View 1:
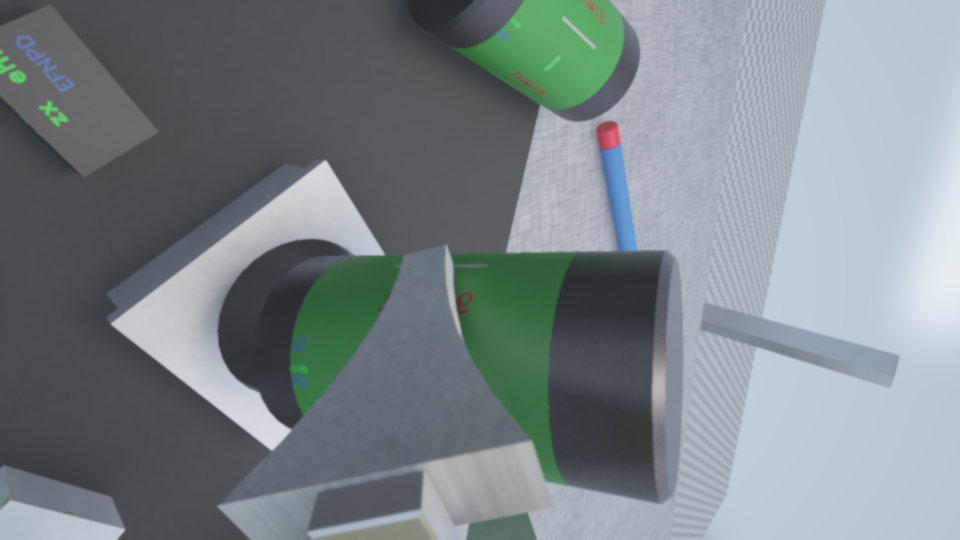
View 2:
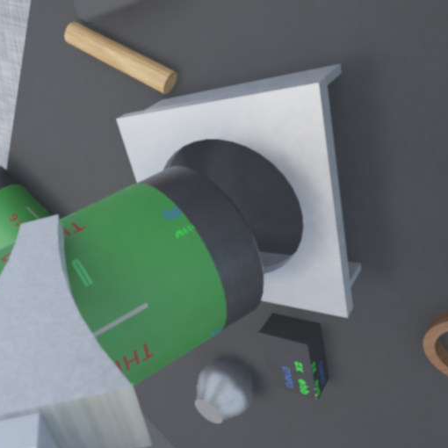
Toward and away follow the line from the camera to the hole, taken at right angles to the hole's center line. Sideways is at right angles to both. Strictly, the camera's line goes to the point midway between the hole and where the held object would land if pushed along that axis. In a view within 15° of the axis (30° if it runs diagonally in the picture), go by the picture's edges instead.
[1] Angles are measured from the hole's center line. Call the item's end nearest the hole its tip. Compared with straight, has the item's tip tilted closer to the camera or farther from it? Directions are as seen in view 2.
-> Closer to the camera.
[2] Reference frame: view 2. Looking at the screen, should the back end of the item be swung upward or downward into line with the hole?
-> downward
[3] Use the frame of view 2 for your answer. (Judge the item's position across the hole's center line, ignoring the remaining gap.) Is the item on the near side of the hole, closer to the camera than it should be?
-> Yes
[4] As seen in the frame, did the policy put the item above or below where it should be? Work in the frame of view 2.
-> Below
